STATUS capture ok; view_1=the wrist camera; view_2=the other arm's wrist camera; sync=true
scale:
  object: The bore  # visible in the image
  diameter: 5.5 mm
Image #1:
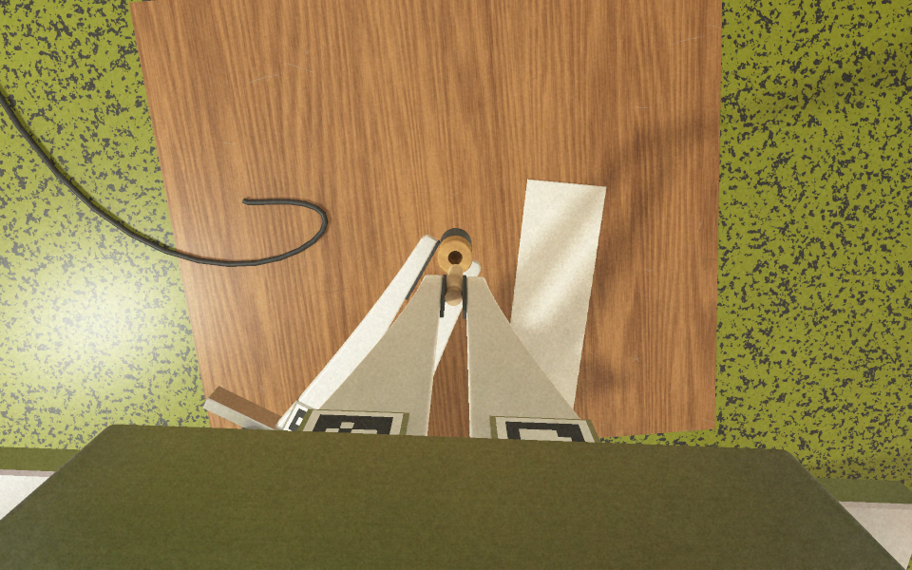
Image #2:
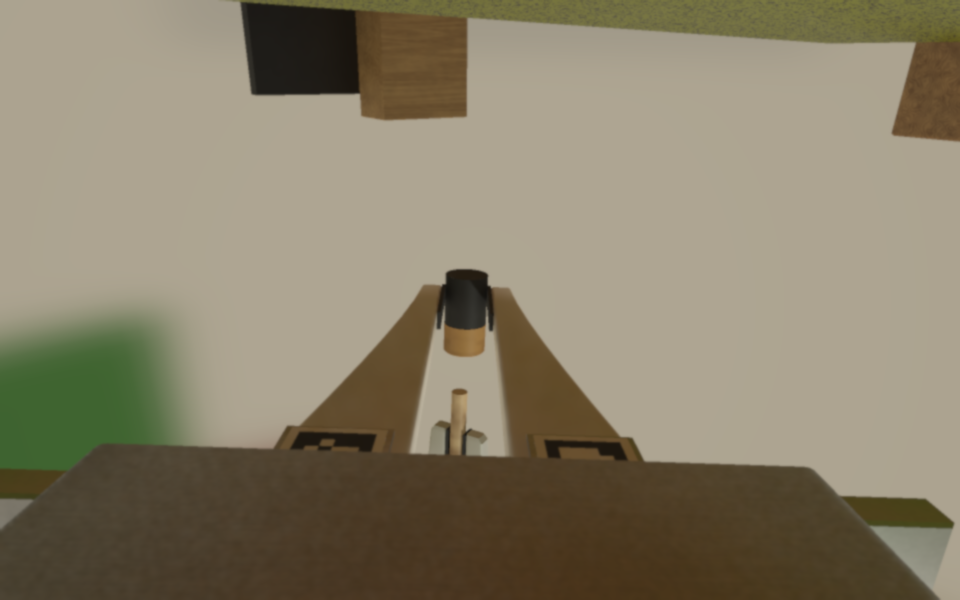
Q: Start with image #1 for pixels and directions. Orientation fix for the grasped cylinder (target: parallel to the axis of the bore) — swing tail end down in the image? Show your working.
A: Tip at (455, 271)
20 mm back along its center line: (454, 289)
If it were straight, that would be at (455, 287)
The difference has a component of 1.9 px down in the image
At about 3.0 px/mm, that's 1.9 / 3.0 = 0.6 mm
Its tail end leans asin(0.6 / 20) = 2° that way, so its tip points up in the image
=> No
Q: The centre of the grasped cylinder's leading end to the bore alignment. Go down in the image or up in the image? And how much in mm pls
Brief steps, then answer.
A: Tip at (455, 271), bore at (455, 257)
Gap along the axis ≈ 14.7 mm
Pushed straight in, it lands at (456, 261)
Its miss has a component of 3.3 px down in the image
Scale that way ≈ 2.58 px/mm
Offset = 3.3 / 2.58 = 1.3 mm
=> 1.3 mm up
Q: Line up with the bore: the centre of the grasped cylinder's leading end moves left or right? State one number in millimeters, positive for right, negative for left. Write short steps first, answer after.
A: Tip at (455, 271), bore at (455, 257)
Gap along the axis ≈ 14.7 mm
Pushed straight in, it lands at (456, 261)
Its miss has a component of 0.9 px right
Scale that way ≈ 2.65 px/mm
Offset = 0.9 / 2.65 = 0.3 mm
=> -0.3
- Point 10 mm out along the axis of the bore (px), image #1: (455, 264)
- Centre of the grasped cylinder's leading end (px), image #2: (459, 391)
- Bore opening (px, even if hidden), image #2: (464, 349)
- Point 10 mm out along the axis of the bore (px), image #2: (462, 377)
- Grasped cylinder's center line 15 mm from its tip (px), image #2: (458, 432)
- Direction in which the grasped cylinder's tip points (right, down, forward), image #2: [0.04, -0.96, -0.27]
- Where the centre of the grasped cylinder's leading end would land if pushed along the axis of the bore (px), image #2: (461, 350)
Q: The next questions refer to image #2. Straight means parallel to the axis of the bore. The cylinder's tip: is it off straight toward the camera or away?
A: Away, by 2°.
